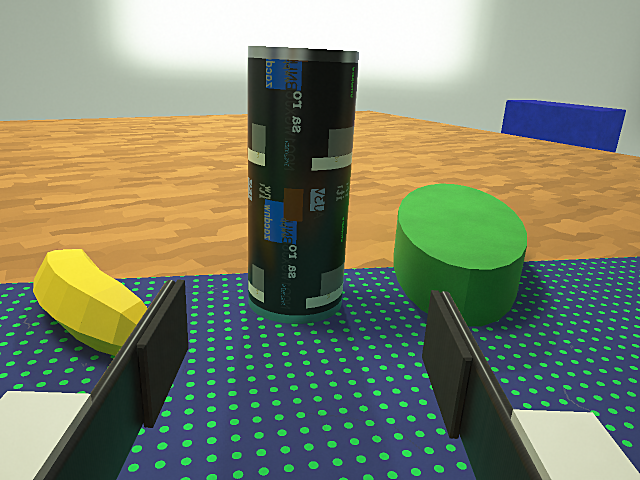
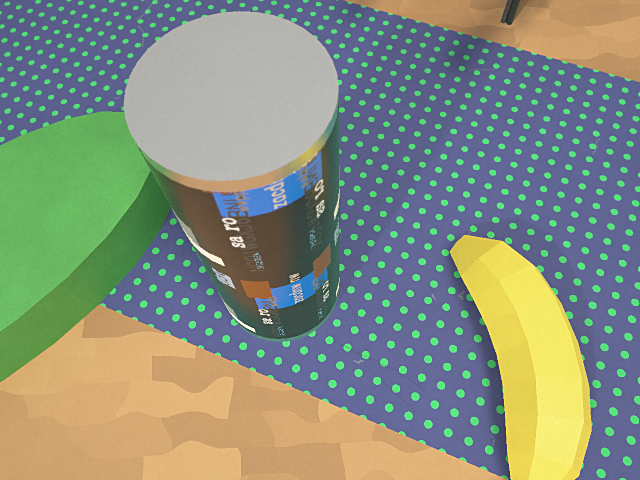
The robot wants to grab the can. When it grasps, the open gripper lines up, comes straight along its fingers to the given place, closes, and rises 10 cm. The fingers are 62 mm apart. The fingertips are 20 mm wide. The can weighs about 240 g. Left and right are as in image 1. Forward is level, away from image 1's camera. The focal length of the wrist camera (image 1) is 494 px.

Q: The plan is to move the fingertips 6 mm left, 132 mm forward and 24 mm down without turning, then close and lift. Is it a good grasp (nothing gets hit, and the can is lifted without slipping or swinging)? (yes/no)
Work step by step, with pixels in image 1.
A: Open fingertips: (240, 231) and (358, 237)
Their height above the table: 43 mm
Way in: clear.
The fingers overlap it by 20 mm from their tips.
Width at the pads: 50 mm
Once gripped, the pads press on it about 20° from head-on.
Weight: about 240 g
Center of mass: (299, 185)
The pads can hold that.
Answer: yes

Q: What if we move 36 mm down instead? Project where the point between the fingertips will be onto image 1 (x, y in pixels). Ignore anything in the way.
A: (302, 431)
